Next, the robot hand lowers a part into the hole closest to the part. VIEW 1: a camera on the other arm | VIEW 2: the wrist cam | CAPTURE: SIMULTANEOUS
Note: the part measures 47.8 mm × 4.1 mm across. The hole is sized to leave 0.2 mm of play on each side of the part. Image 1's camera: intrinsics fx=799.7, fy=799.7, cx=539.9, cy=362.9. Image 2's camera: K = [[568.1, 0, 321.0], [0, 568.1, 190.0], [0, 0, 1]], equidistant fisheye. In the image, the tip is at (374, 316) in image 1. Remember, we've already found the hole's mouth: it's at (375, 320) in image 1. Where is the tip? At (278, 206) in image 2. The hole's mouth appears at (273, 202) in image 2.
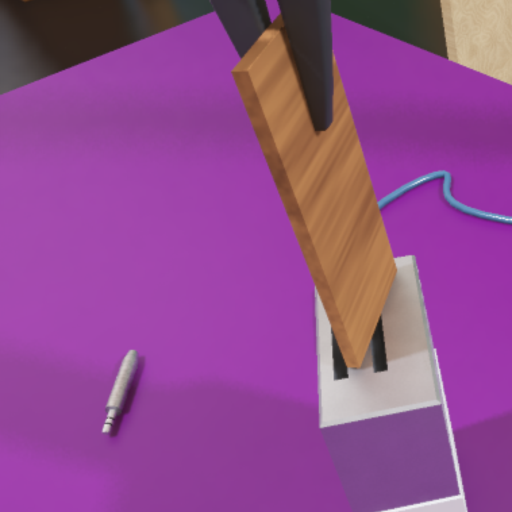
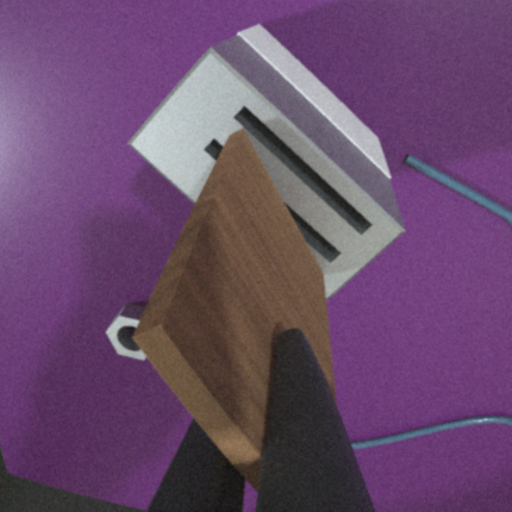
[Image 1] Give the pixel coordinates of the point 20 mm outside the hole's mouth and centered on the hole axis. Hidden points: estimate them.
(362, 273)
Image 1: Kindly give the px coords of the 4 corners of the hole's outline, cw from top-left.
(363, 276), (376, 274), (388, 370), (373, 373)
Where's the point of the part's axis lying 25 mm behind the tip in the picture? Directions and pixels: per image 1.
(353, 256)
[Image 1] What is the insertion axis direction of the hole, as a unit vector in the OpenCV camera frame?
[0.05, 0.69, 0.72]
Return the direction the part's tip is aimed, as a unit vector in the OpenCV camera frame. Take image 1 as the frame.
[0.10, 0.70, 0.71]
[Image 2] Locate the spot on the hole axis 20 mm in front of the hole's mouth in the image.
(266, 232)
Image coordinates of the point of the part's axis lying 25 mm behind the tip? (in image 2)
(275, 243)
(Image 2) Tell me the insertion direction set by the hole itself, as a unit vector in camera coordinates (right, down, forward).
[0.01, -0.33, 0.94]
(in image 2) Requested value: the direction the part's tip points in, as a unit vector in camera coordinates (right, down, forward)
[-0.04, -0.32, 0.95]
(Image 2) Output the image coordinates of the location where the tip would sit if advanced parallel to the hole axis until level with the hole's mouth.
(278, 206)
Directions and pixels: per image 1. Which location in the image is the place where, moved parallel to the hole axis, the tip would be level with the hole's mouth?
(374, 317)
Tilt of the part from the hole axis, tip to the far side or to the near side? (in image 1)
near side
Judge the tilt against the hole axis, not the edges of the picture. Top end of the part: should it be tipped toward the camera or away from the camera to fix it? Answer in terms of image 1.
toward
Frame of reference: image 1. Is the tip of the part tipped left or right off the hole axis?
right
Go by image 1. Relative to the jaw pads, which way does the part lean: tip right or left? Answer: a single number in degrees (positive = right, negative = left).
2.6
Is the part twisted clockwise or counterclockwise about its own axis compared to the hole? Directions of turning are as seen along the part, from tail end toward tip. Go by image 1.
clockwise
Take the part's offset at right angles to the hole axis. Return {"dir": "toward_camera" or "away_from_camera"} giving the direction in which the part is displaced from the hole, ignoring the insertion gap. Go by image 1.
{"dir": "away_from_camera"}
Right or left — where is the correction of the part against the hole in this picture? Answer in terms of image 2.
Left
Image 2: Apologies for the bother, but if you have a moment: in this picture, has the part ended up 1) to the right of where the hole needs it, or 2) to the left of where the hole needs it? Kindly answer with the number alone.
1
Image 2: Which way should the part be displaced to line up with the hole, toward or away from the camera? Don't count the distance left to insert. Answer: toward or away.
toward
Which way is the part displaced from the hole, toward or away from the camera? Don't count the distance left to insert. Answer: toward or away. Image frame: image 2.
away
